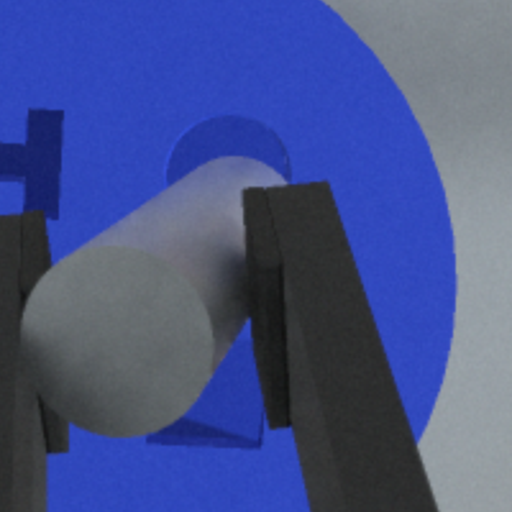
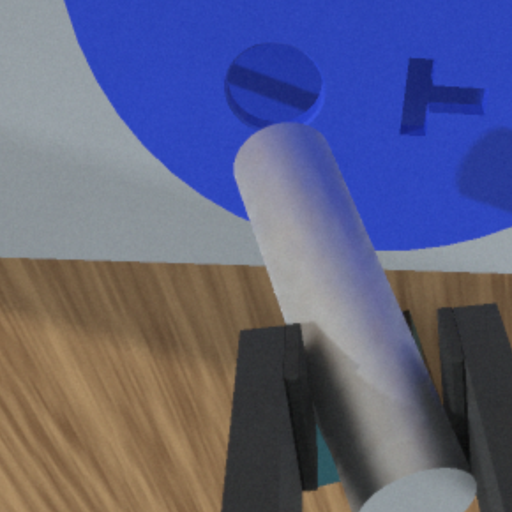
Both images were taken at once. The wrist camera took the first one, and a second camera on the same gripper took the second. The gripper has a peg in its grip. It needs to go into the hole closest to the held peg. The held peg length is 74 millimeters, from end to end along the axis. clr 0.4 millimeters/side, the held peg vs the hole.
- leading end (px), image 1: (235, 221)
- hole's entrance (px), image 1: (227, 176)
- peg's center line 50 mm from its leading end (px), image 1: (165, 291)
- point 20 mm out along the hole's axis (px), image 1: (239, 210)
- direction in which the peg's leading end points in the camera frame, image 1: [0.16, -0.23, 0.96]
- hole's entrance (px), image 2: (275, 89)
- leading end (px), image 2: (282, 164)
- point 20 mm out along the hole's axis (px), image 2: (276, 147)
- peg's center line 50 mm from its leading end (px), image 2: (366, 377)
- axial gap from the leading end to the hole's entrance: 25.3 mm
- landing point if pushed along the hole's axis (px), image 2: (280, 89)
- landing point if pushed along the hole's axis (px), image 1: (221, 177)
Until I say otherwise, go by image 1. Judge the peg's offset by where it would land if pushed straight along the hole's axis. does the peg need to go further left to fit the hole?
no
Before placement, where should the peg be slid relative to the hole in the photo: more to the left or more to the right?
It should be slid more to the right.
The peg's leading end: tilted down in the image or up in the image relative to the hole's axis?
down
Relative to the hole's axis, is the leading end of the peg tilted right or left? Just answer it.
right
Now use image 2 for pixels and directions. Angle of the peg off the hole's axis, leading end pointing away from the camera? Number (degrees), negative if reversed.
-6
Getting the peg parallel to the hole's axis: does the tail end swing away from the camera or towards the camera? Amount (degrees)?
towards, 6°
